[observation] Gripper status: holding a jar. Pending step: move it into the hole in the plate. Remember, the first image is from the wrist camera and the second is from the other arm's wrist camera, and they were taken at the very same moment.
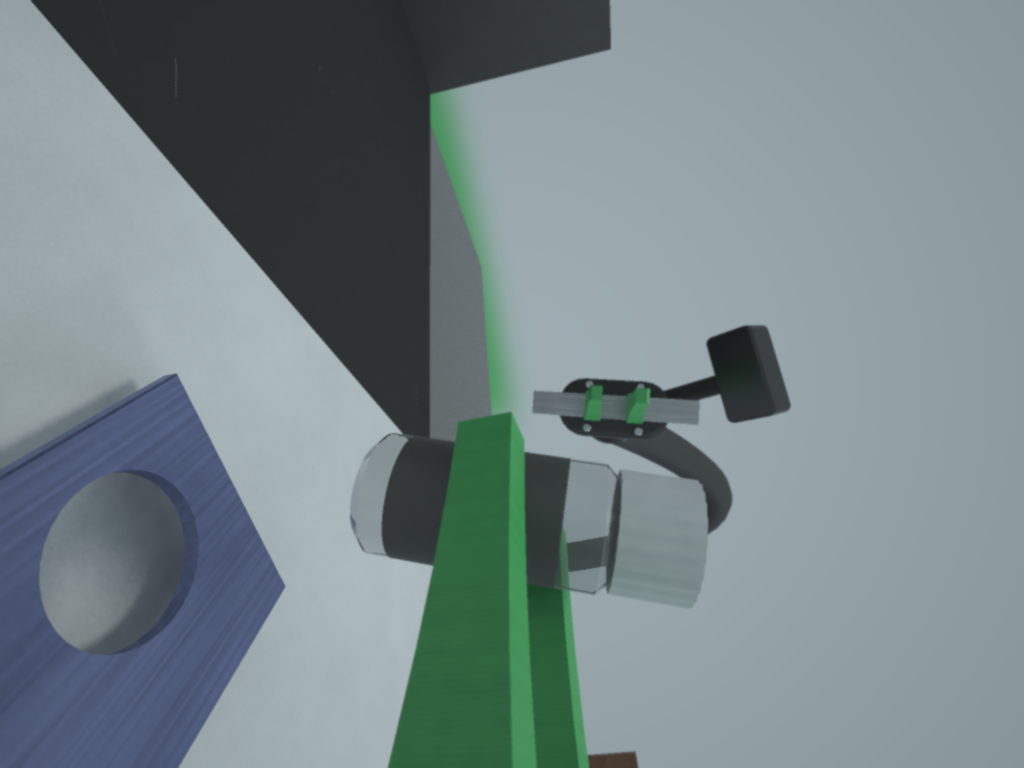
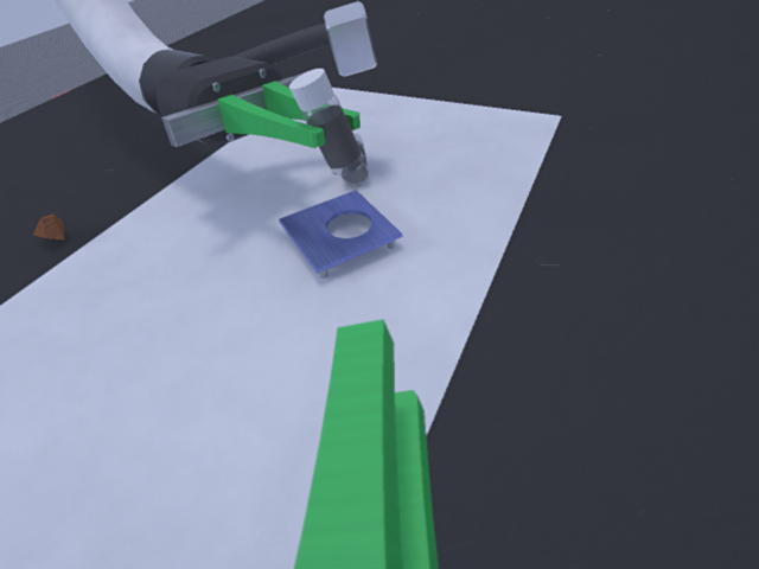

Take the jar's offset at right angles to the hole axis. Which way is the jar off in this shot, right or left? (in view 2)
It's off to the right.

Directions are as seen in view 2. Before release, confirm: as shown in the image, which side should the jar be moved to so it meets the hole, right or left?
Left

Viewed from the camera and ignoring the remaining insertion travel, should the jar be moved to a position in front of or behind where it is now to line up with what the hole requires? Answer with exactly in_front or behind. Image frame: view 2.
behind

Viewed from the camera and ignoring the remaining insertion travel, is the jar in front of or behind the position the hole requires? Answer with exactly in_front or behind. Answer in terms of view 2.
in_front

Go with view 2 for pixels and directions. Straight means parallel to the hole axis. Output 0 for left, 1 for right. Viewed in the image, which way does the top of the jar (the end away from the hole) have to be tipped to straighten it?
1

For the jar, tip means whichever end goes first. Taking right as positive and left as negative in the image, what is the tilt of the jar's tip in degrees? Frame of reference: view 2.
17°

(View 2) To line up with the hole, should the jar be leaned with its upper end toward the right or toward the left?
Its upper end should be leaned toward the right.
